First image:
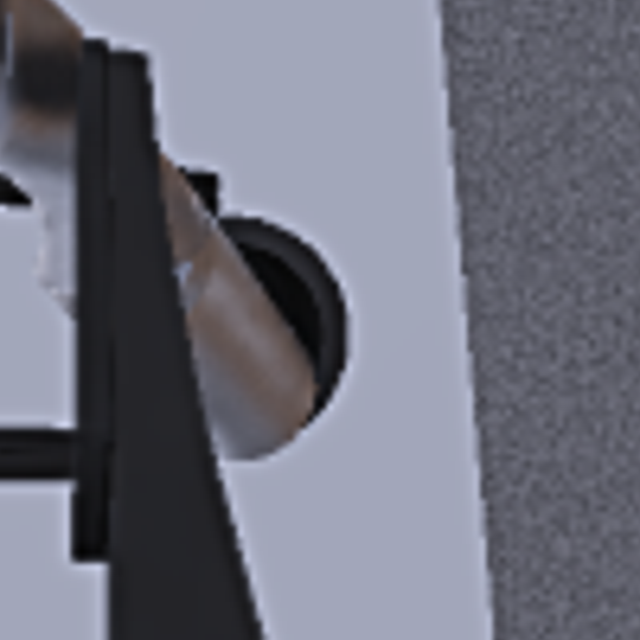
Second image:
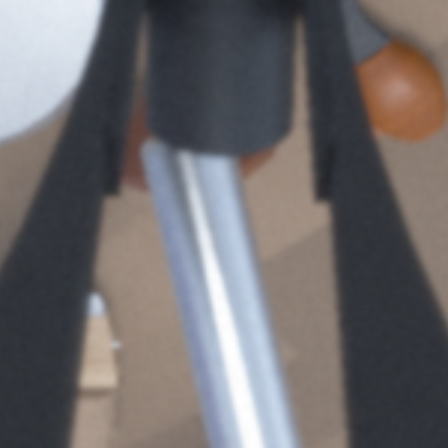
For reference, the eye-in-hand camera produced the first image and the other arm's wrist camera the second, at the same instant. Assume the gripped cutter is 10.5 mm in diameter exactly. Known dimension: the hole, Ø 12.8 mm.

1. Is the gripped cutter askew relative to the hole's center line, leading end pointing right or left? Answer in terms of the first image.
right

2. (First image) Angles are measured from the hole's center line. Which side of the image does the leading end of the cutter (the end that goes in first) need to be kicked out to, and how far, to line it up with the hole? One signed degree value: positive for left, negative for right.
14°

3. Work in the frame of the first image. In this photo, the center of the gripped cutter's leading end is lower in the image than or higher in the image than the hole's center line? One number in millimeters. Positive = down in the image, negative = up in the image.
3.9

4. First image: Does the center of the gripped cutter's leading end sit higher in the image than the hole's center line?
no

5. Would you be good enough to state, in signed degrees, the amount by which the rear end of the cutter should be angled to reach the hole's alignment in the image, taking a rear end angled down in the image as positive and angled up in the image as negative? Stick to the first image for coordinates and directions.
+15°

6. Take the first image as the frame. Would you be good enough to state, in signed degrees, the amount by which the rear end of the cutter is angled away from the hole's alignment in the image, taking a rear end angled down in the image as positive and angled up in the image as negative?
-15°
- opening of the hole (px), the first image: (232, 333)
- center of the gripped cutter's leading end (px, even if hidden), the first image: (244, 390)
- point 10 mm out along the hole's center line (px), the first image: (243, 339)
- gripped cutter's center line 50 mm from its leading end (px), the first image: (92, 207)
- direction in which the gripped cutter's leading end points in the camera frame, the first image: [0.26, 0.36, 0.90]
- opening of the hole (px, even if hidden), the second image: (219, 123)
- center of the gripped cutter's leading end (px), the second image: (184, 131)
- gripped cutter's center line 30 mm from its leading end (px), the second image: (242, 384)
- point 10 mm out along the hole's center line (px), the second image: (216, 201)
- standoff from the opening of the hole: 1.6 mm
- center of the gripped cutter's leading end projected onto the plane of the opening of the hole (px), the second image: (184, 118)
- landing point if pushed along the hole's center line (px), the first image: (242, 389)
